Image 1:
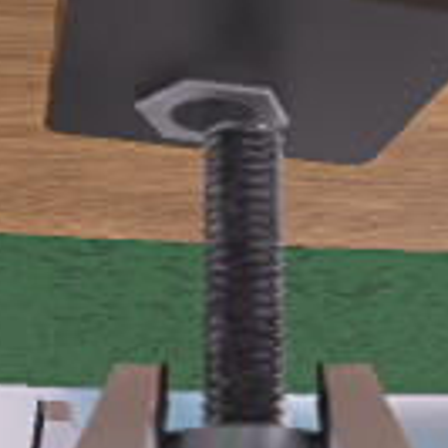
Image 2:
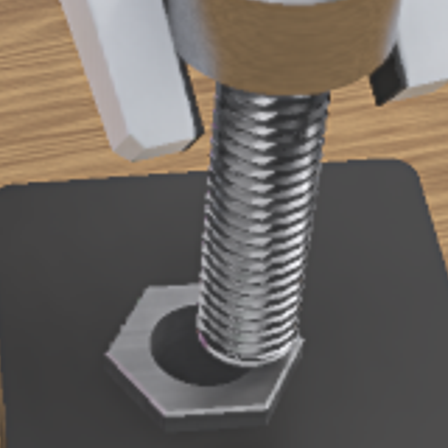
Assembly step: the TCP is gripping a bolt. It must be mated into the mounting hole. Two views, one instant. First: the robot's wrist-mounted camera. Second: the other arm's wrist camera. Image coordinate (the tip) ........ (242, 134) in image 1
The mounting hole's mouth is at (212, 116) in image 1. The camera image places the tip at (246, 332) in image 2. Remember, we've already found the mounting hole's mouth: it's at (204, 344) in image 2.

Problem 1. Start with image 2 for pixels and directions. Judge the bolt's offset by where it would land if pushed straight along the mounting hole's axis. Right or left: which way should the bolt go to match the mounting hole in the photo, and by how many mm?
Left, 4.7 mm
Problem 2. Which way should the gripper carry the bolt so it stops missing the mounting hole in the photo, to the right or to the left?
It should carry it to the left.
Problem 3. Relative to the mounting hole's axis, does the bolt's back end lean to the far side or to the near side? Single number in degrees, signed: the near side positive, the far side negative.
-1.3
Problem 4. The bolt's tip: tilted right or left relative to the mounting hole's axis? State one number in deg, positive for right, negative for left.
-0.5
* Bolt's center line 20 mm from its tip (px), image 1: (242, 263)
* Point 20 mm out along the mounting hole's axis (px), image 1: (208, 245)
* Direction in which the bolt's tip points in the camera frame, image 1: [0.00, -0.92, 0.40]
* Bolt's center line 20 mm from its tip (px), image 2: (260, 206)
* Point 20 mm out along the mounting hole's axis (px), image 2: (213, 222)
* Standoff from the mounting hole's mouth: 2.2 mm
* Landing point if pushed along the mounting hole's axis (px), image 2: (245, 344)
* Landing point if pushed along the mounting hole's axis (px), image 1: (242, 121)
